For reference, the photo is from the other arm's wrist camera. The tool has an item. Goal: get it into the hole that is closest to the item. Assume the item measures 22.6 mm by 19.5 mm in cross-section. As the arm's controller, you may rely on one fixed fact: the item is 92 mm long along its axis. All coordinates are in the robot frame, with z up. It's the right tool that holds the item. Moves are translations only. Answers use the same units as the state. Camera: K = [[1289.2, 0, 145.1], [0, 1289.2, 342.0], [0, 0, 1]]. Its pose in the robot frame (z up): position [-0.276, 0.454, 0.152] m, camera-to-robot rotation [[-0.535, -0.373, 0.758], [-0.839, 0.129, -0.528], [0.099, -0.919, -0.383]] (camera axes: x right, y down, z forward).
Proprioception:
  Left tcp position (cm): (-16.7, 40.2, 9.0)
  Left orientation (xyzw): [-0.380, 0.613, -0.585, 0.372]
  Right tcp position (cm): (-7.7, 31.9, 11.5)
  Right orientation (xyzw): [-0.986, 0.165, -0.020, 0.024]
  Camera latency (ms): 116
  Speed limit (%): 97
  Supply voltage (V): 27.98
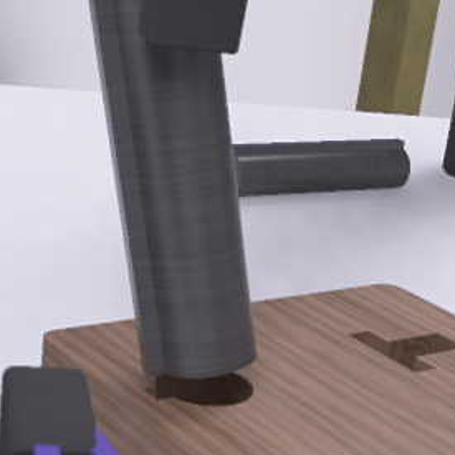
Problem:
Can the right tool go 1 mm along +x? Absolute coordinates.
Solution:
(-7.6, 31.9, 11.5)
